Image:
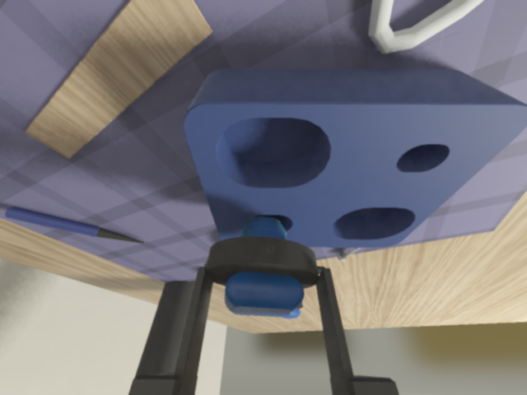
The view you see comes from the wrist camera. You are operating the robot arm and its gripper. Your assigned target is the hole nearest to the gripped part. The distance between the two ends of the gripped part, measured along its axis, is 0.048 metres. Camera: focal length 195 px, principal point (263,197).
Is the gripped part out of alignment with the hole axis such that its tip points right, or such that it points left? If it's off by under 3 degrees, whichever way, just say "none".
none
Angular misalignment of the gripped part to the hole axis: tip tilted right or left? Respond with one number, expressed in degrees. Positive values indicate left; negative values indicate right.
-1
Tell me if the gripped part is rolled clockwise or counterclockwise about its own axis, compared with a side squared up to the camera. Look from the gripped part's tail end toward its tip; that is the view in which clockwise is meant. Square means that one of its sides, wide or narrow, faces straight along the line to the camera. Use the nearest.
clockwise
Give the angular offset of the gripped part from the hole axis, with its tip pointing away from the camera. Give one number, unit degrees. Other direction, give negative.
0
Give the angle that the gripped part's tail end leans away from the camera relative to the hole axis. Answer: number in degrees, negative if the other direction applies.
0
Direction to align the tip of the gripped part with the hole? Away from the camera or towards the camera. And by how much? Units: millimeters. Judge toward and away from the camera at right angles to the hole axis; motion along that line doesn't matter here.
away, 1.3 mm
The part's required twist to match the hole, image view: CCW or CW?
CCW
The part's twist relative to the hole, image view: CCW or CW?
CW
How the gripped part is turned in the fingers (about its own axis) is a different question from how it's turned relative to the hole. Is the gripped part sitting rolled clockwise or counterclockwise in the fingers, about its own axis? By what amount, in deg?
clockwise, 10 degrees
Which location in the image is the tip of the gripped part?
(264,223)
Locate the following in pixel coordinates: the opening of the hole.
(270,224)
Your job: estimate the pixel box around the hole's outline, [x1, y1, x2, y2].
[247, 214, 292, 233]
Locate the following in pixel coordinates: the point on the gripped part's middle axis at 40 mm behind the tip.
(262,293)
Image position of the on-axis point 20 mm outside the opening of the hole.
(270,255)
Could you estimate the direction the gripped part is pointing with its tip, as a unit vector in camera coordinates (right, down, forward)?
[0.02, -0.76, 0.65]
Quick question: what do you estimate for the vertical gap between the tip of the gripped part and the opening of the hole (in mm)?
0.3 mm
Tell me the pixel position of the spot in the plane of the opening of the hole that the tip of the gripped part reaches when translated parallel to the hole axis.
(264,223)
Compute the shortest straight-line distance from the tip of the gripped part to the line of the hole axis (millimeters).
3.9 mm
